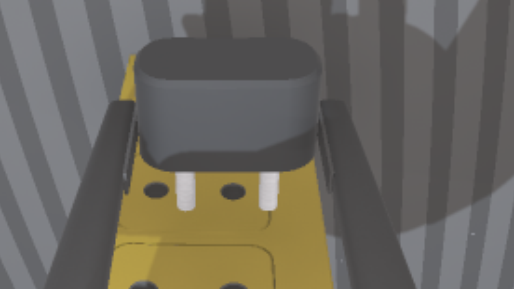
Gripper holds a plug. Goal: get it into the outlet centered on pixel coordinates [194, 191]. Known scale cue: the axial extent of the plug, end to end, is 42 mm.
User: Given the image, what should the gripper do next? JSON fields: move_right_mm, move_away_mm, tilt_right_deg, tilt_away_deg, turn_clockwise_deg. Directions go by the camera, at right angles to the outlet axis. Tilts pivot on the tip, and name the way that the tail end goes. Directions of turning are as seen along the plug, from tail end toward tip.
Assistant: {"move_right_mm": -7.8, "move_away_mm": 9.2, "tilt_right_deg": 0, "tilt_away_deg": 0, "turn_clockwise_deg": 1}
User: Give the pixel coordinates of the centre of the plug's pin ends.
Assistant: (227, 206)
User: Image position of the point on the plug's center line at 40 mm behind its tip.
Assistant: (227, 68)
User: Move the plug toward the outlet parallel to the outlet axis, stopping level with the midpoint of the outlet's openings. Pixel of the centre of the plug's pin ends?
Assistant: (227, 216)
